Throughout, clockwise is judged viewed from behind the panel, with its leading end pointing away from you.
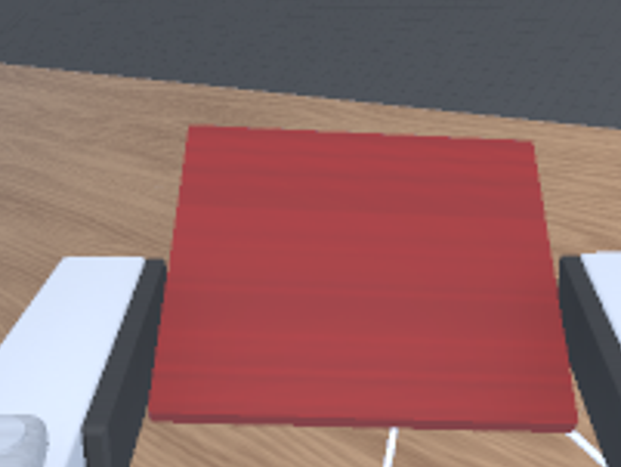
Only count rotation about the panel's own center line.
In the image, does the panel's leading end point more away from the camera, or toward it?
Away
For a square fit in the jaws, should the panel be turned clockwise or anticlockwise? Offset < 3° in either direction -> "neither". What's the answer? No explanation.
Anticlockwise
